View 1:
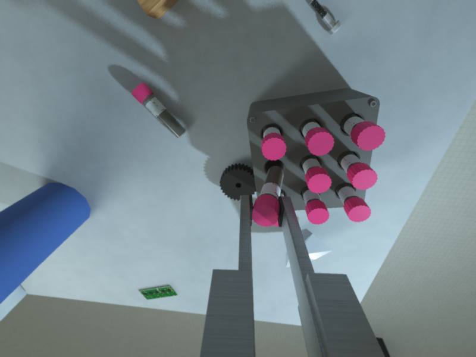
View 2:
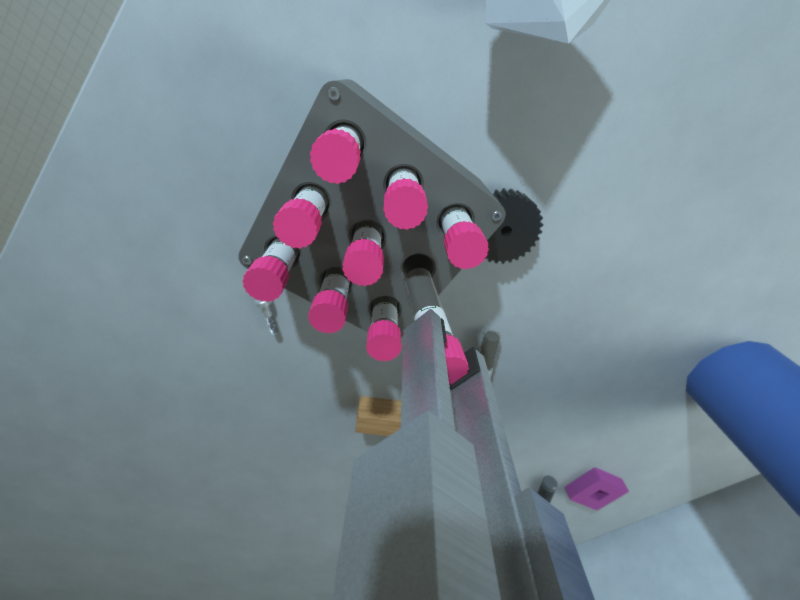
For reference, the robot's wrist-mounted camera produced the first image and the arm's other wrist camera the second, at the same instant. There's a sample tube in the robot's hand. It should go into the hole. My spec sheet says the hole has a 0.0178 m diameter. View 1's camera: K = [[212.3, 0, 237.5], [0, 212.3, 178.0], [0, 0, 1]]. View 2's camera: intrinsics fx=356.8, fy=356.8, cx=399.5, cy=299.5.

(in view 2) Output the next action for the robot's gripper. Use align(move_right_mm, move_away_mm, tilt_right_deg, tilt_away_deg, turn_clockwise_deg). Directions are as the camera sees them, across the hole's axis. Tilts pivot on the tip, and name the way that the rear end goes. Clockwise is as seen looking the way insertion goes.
align(0.9, 0.3, -6, -9, 0)
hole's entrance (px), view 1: [274, 167]
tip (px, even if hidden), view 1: [275, 172]
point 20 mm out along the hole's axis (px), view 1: [275, 177]
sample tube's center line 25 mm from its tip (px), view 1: [272, 186]
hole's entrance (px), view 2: [417, 269]
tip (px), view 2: [417, 278]
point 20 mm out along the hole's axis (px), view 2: [420, 286]
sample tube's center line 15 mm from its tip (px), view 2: [422, 295]
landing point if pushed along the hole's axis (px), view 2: [416, 268]
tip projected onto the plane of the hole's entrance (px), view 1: [275, 167]

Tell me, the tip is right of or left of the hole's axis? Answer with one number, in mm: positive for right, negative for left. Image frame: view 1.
0.9

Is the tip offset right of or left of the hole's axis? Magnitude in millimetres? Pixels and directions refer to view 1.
0.9 mm right
